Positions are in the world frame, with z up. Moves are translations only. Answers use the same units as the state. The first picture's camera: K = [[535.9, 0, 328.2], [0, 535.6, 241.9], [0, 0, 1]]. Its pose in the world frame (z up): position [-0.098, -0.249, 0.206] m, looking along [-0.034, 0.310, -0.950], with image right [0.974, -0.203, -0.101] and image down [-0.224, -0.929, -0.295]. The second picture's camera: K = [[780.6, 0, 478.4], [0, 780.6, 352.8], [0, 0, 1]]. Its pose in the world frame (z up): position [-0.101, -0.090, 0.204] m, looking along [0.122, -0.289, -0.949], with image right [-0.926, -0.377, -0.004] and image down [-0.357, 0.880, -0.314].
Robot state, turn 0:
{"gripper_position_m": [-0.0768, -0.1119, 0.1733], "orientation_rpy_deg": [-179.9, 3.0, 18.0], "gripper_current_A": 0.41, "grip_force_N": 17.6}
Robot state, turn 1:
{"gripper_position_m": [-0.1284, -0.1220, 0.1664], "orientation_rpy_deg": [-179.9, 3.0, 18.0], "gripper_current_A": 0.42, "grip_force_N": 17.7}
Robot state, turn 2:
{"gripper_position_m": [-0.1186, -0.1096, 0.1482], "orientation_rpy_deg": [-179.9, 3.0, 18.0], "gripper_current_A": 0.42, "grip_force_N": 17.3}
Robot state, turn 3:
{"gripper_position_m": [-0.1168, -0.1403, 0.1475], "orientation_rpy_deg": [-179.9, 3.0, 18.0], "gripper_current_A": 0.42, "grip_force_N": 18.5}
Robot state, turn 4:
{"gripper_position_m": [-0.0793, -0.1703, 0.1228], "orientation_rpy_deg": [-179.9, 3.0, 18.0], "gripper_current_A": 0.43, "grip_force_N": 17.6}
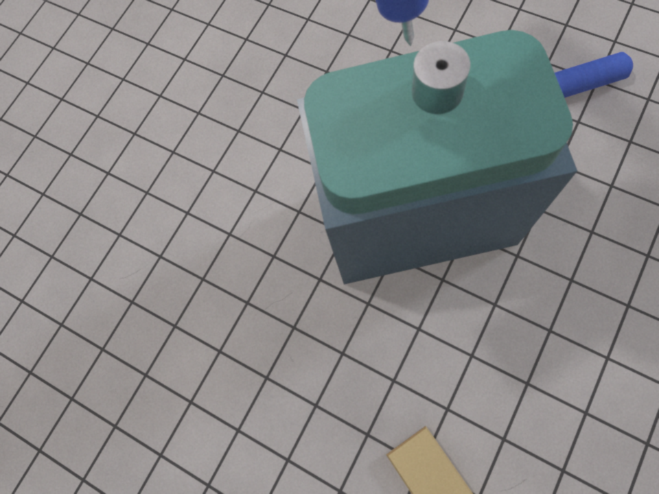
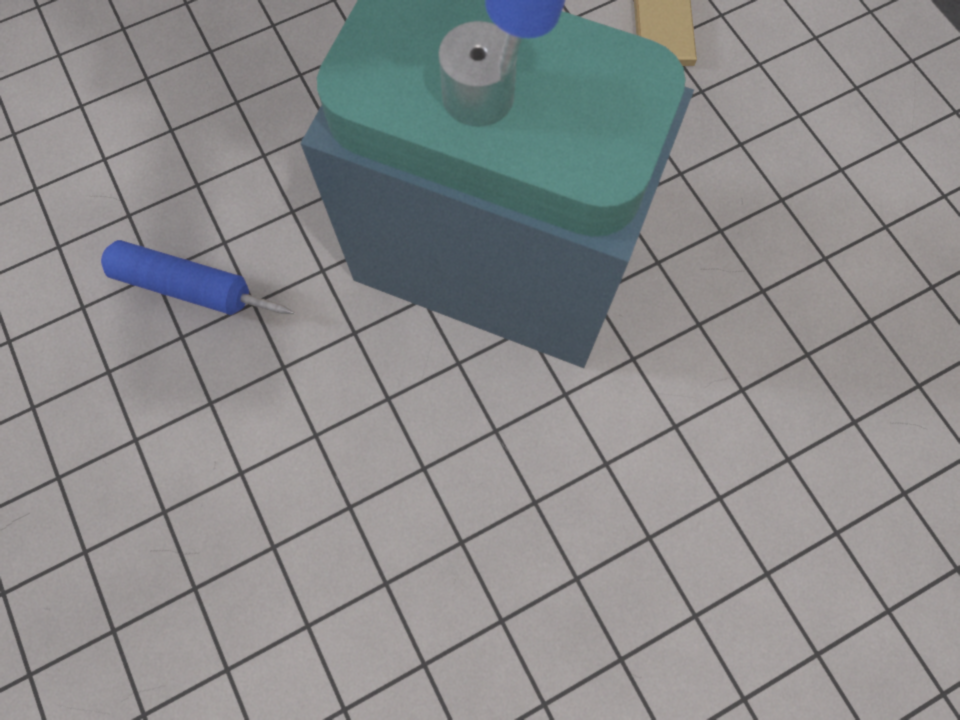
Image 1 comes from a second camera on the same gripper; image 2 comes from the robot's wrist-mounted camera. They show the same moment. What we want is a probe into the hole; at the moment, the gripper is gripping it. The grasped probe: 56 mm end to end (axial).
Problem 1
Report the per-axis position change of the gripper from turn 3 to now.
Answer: [0.0375, -0.0300, -0.0247]

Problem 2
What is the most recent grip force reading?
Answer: 17.6 N

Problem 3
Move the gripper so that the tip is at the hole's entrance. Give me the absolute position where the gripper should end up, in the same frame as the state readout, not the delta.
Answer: [-0.0728, -0.1758, 0.1203]
